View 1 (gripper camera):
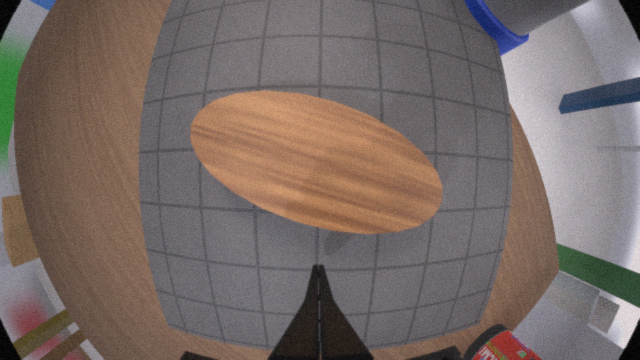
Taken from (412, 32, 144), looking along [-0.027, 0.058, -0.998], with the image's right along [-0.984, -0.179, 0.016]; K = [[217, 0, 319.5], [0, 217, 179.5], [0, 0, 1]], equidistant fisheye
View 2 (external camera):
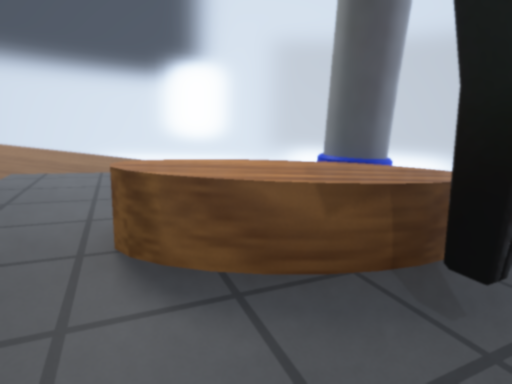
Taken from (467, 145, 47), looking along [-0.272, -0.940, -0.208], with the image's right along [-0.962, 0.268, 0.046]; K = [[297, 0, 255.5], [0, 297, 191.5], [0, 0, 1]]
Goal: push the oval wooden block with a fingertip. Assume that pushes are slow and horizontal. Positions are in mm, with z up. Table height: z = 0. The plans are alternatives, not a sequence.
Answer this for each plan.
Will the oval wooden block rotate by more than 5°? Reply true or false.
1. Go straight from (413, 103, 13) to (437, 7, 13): true
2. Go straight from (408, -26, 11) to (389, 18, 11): true
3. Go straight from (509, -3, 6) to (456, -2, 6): false
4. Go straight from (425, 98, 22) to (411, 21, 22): false
